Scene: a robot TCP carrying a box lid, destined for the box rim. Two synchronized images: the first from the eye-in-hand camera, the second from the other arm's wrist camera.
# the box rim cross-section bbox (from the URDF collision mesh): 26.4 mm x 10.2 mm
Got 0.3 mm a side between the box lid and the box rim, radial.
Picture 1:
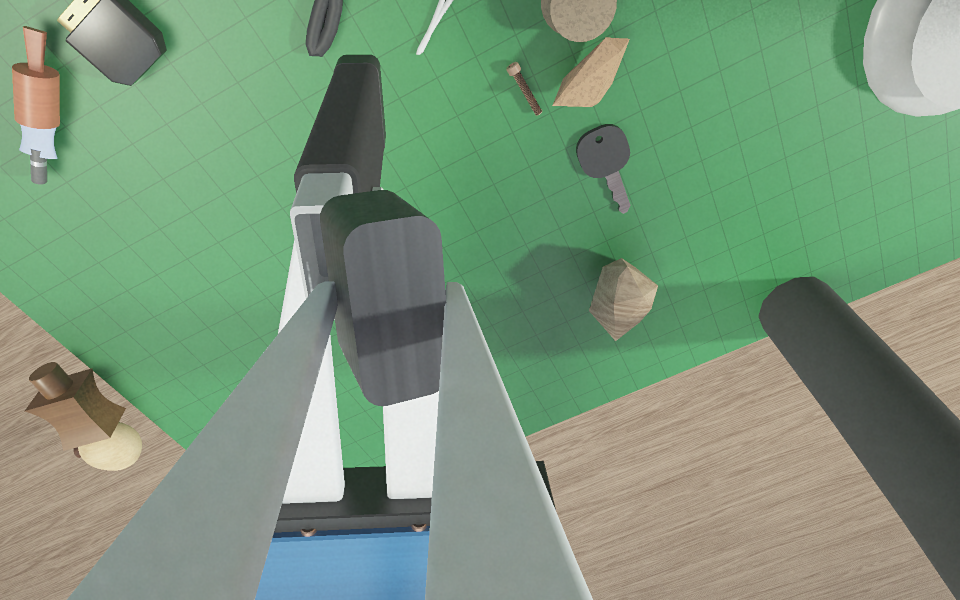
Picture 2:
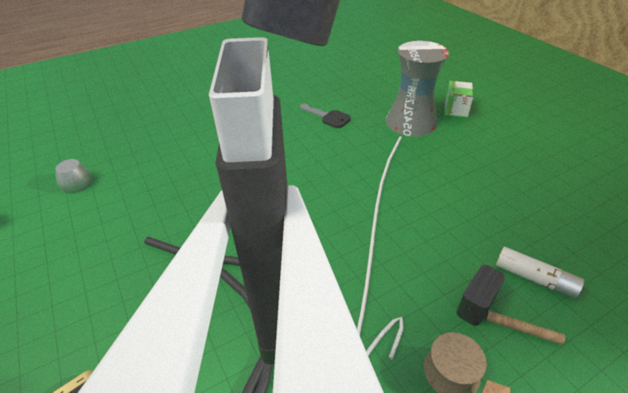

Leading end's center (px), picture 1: (370,275)
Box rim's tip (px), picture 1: (325,265)
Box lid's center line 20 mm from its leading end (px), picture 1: (399,313)
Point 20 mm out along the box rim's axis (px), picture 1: (312,326)
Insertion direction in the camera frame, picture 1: [-0.08, -0.57, 0.82]
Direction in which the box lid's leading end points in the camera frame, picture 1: [-0.39, -0.34, 0.85]
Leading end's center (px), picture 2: (283,21)
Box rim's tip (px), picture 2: (241,64)
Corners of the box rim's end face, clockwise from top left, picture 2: (223,39), (267,37), (263,95), (207,98)
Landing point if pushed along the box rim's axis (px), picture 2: (286,57)
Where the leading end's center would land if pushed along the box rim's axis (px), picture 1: (372,254)

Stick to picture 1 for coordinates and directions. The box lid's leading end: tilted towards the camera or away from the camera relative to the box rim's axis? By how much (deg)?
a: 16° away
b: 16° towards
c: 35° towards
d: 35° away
a

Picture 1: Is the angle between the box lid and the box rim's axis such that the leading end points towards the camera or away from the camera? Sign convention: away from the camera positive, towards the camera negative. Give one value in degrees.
16

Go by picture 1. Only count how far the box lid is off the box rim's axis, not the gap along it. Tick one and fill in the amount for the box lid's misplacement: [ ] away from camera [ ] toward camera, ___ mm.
Toward camera, 4 mm

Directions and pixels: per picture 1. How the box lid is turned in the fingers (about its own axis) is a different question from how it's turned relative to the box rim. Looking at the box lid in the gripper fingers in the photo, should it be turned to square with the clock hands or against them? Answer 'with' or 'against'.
with

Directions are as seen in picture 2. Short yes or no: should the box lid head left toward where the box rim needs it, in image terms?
Yes

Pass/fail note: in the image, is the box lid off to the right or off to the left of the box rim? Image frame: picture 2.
Off to the right
